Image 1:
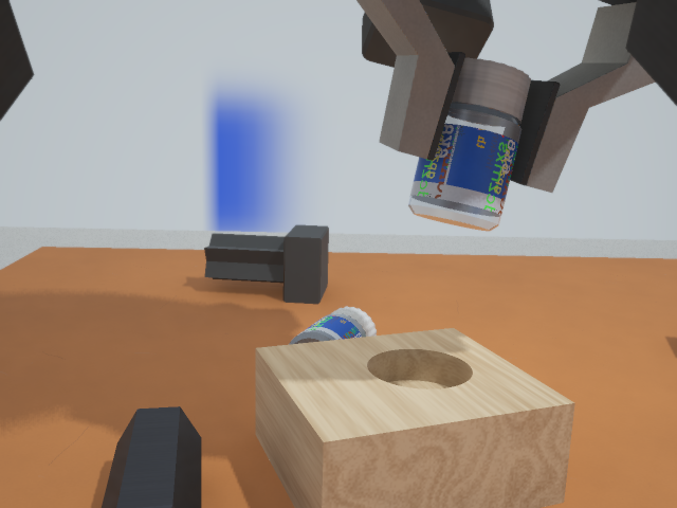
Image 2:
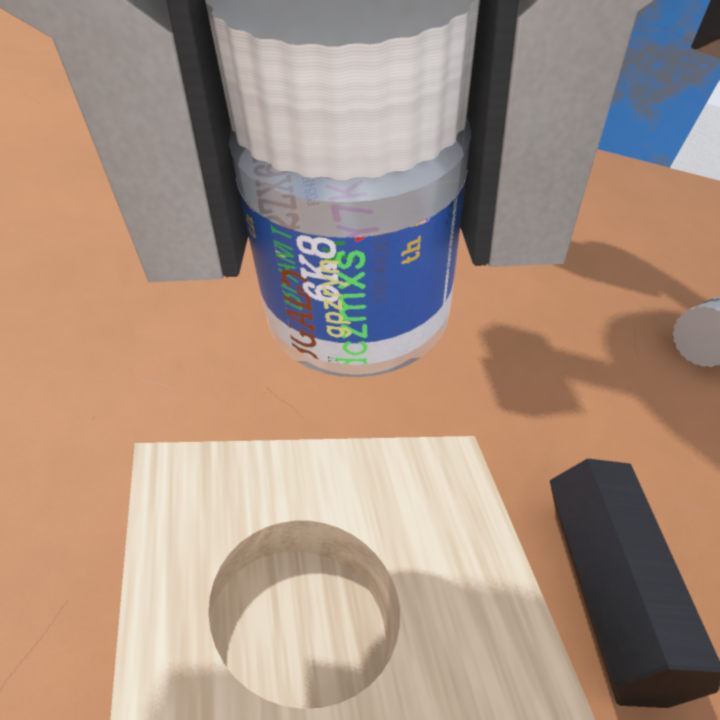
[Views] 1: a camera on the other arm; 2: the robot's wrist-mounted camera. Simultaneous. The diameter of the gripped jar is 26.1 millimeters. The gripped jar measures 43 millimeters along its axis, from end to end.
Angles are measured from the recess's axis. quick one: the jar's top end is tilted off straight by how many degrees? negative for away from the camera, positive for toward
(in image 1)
-13°

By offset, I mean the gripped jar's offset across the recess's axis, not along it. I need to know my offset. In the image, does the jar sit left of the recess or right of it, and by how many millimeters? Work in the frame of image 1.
Right of it, 7 mm

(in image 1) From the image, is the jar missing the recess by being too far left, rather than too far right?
No

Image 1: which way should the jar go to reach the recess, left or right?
left

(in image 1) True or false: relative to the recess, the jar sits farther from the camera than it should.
False

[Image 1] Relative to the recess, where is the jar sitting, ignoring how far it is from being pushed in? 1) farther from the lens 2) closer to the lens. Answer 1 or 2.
2

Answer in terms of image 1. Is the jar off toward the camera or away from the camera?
toward the camera

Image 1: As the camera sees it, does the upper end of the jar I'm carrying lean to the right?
Yes

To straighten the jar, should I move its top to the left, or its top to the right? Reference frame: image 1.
Top to the left

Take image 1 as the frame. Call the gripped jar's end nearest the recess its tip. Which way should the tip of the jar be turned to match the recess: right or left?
Right
